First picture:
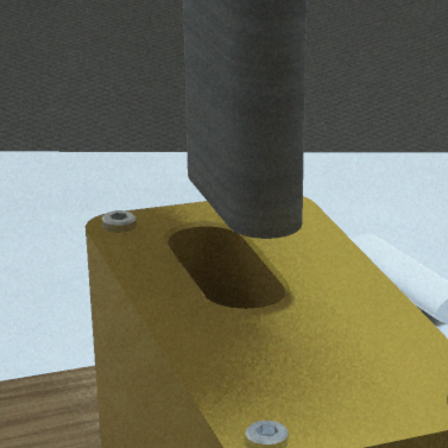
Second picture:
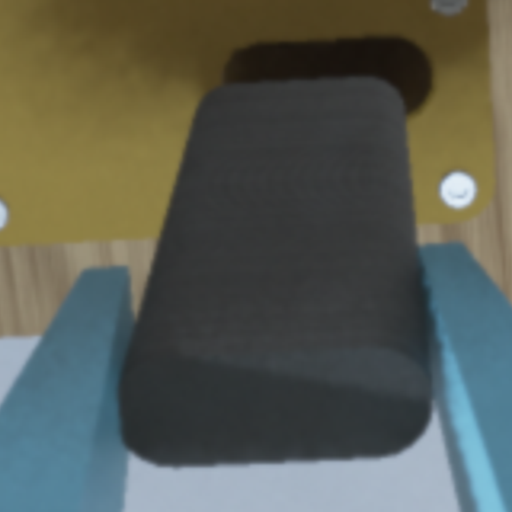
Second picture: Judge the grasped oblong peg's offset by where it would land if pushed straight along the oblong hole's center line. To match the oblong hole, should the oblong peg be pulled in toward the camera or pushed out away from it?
Pulled in
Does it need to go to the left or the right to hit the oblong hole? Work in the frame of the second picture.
right
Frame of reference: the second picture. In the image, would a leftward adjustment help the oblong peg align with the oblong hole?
No
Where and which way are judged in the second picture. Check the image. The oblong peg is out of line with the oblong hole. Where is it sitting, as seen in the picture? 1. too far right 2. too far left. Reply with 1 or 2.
2
